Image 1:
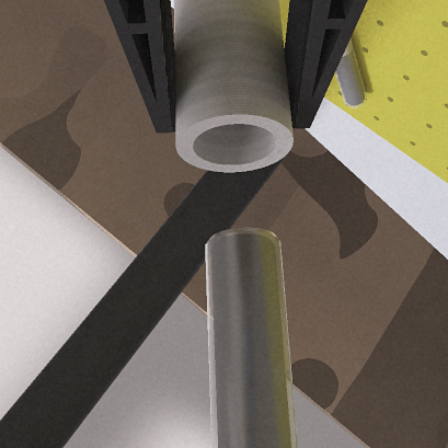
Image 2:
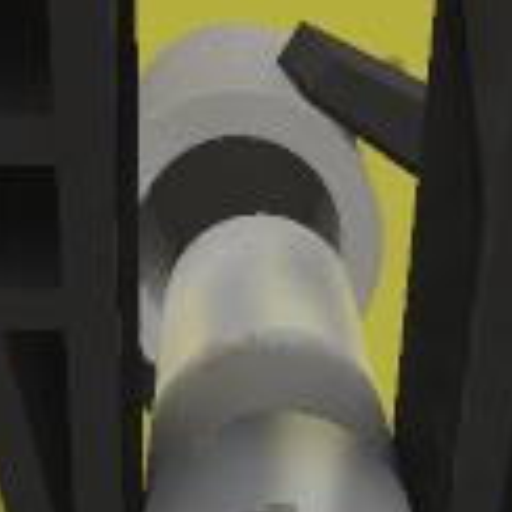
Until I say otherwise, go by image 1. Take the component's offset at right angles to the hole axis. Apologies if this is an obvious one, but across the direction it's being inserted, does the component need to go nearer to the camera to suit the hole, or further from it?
further
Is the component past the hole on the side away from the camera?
No
